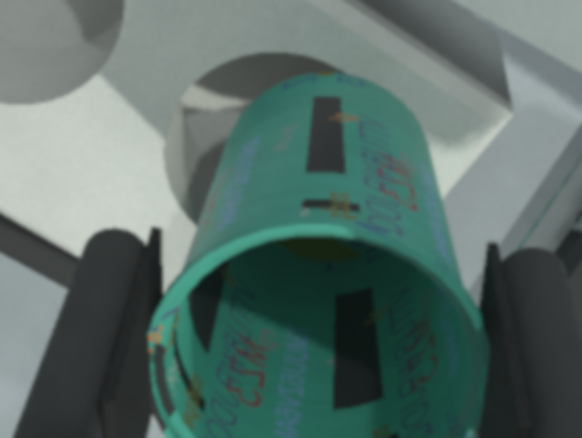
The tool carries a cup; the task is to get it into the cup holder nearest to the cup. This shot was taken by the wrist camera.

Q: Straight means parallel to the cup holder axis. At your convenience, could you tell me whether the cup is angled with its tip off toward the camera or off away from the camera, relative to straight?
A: Away
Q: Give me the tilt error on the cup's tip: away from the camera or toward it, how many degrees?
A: Away from the camera, 3°
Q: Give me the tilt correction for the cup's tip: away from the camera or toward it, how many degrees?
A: Toward the camera, 3°
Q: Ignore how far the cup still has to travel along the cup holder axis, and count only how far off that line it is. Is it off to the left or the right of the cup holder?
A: right
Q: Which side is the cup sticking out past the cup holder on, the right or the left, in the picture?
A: right
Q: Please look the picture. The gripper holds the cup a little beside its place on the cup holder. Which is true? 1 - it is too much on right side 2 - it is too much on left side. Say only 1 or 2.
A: 1
